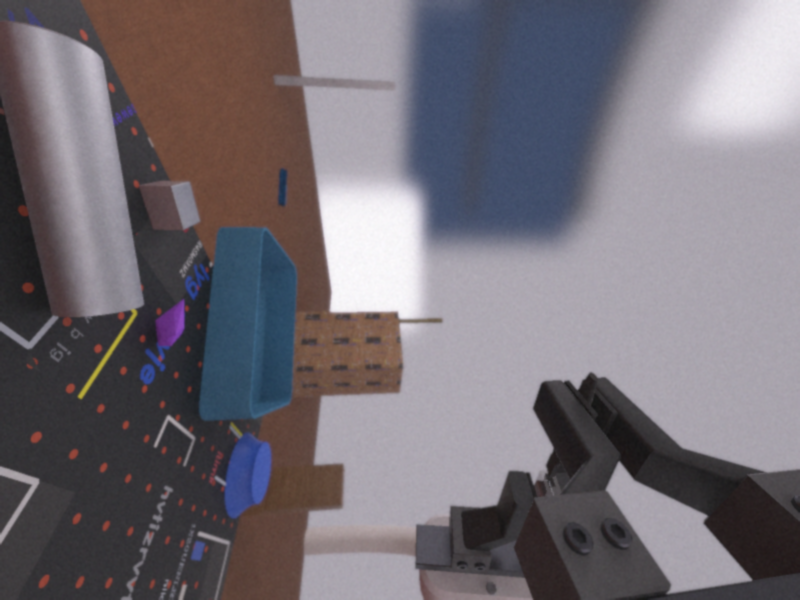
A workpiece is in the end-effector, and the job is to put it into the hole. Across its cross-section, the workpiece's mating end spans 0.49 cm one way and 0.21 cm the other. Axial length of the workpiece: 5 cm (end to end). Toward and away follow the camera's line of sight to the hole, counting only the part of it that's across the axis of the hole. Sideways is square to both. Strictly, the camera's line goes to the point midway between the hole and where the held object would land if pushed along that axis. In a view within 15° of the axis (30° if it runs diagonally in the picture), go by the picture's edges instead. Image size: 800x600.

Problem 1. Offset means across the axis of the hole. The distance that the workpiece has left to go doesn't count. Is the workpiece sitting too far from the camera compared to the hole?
No
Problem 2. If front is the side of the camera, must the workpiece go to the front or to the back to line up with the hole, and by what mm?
To the back, 1.6 mm.
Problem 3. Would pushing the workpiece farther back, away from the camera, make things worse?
No
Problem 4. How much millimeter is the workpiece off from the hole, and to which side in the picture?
1.2 mm to the left
